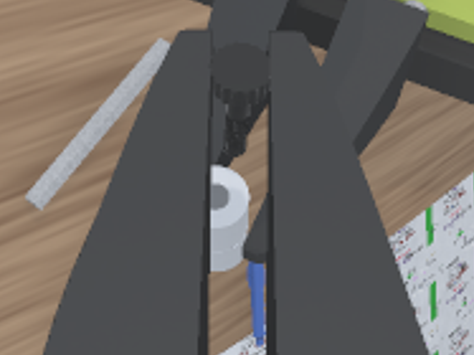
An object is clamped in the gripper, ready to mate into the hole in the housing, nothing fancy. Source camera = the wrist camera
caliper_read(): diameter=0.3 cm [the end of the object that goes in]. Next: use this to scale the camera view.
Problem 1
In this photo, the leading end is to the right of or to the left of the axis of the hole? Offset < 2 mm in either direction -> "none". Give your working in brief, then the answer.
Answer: Leading end at (235, 147), hole at (215, 196)
Gap along the axis ≈ 16.6 mm
Pushed straight in, it lands at (235, 195)
Its miss has a component of 20.2 px to the right
Scale that way ≈ 6.62 px/mm
Offset = 20.2 / 6.62 = 3.1 mm
Final answer: Right
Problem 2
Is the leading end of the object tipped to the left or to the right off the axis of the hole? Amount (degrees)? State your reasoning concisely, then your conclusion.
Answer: Leading end at (235, 147)
10 mm back along its center line: (238, 105)
If it were straight, that would be at (235, 111)
The difference has a component of 3.3 px to the right
At about 8.33 px/mm, that's 3.3 / 8.33 = 0.4 mm
Its rear end leans asin(0.4 / 10) = 2° that way, so its leading end points to the left
Final answer: 2 deg left
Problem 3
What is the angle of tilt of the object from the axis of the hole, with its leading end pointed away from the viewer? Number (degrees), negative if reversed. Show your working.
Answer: If it were straight, the object would be seen about 26° from end-on
It's seen about 31° from end-on
Its rear end leans 31 - 26 = 5° away from the viewer, so its leading end points toward the viewer
Final answer: -5
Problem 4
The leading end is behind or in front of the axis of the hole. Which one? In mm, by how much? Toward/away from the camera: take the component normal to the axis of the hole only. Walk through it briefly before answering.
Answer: Leading end at (235, 147), hole at (215, 196)
Gap along the axis ≈ 16.6 mm
Pushed straight in, it lands at (235, 195)
Its miss has a component of 1.0 px away from the viewer
Scale that way ≈ 6.05 px/mm
Offset = 1.0 / 6.05 = 0.2 mm
Final answer: 0.2 mm behind
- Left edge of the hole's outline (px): (200, 197)
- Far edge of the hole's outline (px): (214, 183)
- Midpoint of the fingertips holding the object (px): (240, 40)
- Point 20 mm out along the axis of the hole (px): (211, 138)
